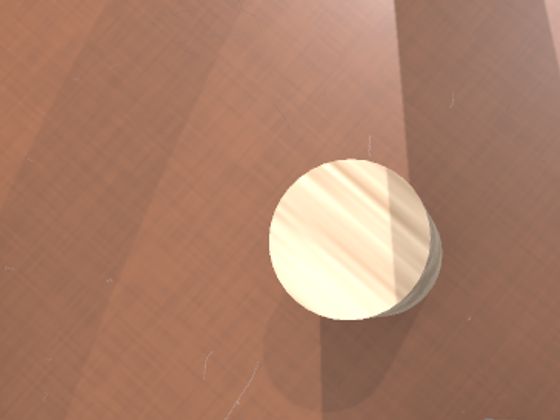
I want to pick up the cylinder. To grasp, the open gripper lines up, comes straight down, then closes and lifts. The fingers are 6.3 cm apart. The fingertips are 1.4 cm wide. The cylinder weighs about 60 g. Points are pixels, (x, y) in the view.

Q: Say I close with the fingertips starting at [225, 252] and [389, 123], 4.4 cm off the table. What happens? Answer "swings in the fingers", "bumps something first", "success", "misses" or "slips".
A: slips
